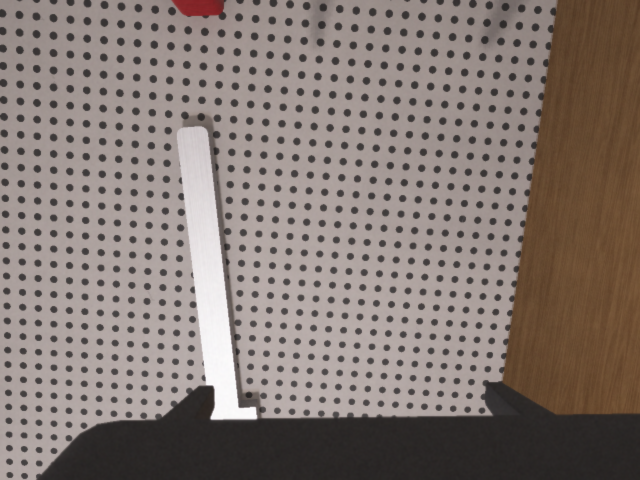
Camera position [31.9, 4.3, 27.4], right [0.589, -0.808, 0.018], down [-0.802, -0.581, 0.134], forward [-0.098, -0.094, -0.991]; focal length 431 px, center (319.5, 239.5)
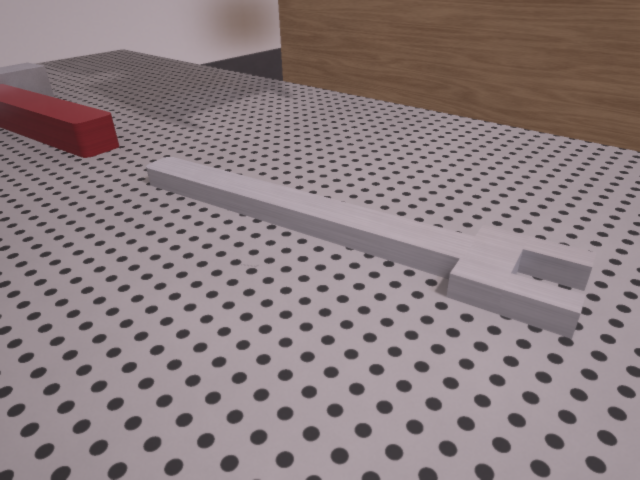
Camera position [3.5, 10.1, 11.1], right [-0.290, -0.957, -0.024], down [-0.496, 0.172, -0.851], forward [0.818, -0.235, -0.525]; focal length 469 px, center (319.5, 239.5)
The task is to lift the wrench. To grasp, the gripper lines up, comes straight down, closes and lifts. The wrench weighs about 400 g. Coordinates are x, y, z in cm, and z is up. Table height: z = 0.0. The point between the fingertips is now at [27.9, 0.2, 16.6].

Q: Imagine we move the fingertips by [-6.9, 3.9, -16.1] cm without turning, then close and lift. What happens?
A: It's held firmly, and lifts cleanly.

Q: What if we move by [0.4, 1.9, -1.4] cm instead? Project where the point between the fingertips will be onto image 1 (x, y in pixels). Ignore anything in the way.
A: [302, 326]
